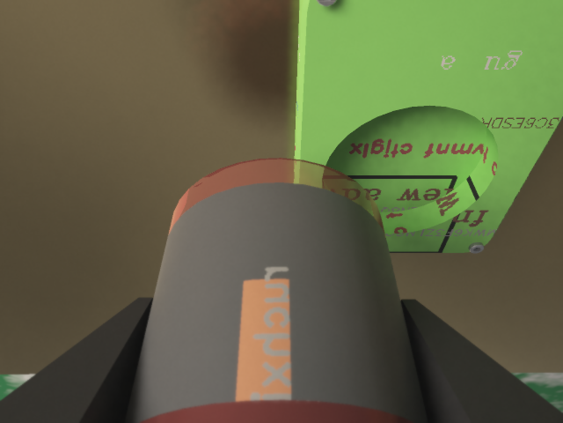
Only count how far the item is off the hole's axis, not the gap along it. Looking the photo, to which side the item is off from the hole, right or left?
Left
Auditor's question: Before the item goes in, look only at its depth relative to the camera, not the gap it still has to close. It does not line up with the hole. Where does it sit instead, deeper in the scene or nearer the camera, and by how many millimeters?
Nearer the camera, 18.5 mm
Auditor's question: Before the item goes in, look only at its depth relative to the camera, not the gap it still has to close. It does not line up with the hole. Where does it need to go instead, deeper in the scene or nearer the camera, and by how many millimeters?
Deeper in the scene, 18.5 mm
